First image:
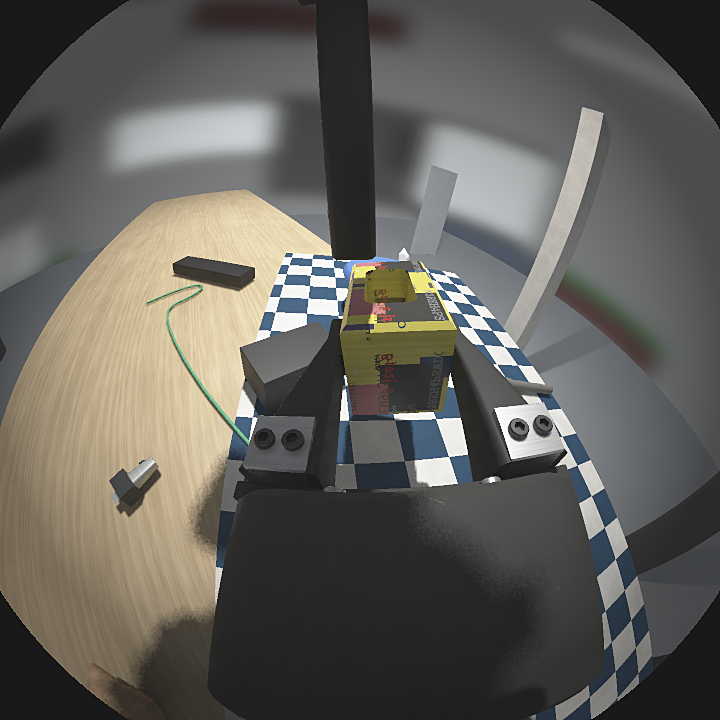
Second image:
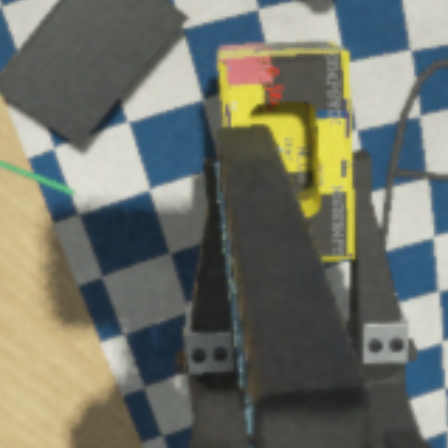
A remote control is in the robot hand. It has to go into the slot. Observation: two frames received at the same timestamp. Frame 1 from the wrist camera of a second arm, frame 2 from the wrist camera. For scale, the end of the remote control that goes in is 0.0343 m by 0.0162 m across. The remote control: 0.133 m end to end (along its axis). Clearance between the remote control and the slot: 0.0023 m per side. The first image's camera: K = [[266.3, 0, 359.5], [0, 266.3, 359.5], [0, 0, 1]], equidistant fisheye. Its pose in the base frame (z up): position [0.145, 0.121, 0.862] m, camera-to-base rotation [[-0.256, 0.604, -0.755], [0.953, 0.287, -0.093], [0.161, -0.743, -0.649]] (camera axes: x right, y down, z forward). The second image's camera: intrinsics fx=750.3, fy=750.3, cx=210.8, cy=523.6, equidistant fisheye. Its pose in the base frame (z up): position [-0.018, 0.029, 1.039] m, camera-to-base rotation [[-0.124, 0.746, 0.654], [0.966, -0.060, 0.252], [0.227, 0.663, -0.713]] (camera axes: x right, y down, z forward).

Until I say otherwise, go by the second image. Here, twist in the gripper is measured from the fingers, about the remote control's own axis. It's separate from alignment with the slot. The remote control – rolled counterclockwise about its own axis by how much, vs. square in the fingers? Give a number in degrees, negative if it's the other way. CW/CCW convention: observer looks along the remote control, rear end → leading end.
0

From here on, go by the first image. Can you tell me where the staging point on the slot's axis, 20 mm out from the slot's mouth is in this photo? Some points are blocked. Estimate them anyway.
(386,239)

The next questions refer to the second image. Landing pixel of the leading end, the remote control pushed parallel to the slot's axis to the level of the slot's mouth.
(245,163)

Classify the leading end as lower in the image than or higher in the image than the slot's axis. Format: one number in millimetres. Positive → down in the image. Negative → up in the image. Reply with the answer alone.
1.4

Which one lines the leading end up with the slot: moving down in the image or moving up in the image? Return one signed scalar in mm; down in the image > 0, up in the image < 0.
-1.4

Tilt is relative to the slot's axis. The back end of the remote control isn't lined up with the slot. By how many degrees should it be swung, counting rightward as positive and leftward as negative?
-3°

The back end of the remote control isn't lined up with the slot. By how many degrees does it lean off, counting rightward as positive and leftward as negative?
+3°

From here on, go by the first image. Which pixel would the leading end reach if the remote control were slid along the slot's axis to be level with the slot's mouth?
(359,285)

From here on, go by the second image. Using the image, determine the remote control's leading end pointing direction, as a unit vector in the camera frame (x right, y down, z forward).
[-0.04, -0.72, 0.70]

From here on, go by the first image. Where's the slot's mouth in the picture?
(388,283)

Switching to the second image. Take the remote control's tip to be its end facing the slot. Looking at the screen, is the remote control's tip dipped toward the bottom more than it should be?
No

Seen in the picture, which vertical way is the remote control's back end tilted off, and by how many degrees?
Down, 4°

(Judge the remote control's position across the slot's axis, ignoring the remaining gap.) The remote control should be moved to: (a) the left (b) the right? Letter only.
b

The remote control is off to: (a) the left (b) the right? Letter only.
a

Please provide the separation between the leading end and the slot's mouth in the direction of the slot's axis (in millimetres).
17.8 mm

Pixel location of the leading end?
(246,178)

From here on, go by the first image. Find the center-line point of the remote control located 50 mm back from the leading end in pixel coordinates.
(350,126)

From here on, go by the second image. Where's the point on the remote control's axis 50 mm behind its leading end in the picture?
(262,248)

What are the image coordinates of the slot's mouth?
(286,160)

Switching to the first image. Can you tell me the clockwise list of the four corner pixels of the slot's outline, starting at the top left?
(365,270), (406,268), (418,301), (363,304)

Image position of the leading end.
(356,246)

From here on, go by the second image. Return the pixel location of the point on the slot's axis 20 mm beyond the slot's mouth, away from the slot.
(290,177)
